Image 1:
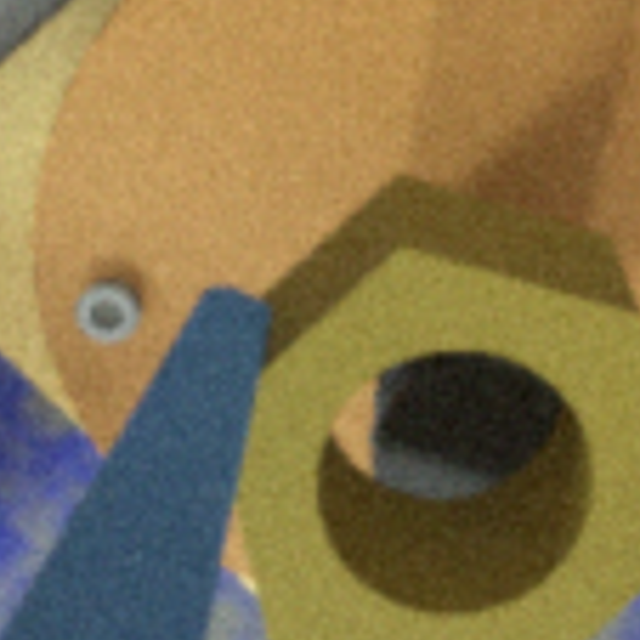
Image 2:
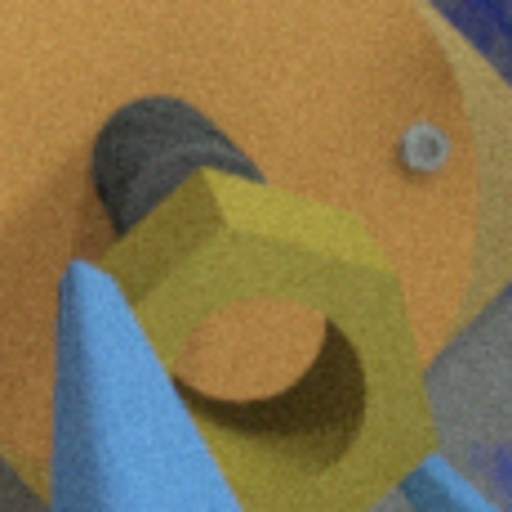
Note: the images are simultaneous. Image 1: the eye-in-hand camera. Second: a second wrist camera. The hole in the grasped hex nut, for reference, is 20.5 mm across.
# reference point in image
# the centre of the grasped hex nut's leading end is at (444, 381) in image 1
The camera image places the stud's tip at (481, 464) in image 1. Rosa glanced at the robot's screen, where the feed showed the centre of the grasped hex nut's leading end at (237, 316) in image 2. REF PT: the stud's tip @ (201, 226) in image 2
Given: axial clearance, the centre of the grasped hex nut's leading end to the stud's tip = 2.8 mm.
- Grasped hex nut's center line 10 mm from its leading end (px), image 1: (450, 438)
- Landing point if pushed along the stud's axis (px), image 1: (444, 363)

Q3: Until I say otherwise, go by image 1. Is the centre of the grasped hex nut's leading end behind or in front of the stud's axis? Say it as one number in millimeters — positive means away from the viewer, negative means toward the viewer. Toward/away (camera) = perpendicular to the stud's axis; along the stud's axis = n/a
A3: -9.6

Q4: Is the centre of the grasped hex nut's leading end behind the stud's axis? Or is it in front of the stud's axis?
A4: In front

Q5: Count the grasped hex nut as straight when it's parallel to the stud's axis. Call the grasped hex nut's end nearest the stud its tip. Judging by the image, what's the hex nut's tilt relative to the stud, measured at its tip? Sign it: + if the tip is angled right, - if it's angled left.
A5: -3°

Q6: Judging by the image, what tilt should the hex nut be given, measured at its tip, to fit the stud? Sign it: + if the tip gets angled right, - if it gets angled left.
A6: 3°
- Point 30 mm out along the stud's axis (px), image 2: (266, 318)
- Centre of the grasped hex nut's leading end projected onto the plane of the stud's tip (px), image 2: (232, 307)

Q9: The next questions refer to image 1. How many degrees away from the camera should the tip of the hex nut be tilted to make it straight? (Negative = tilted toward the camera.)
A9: -6°

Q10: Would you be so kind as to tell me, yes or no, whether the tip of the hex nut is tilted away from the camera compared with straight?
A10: Yes

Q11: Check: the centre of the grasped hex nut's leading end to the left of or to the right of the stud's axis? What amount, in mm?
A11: Left, 3.1 mm
